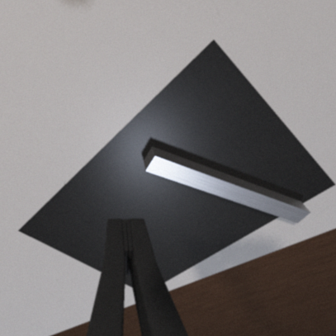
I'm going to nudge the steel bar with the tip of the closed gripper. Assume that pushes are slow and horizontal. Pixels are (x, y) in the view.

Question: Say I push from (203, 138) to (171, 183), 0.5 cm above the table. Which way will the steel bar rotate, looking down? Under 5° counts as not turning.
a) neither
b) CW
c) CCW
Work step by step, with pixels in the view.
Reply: In the view, it goes mostly down.
The center of mass is at (230, 187).
The push's line passes left of the center of mass.
Pushing down, left of the center of mass, turns it counterclockwise.
Answer: c
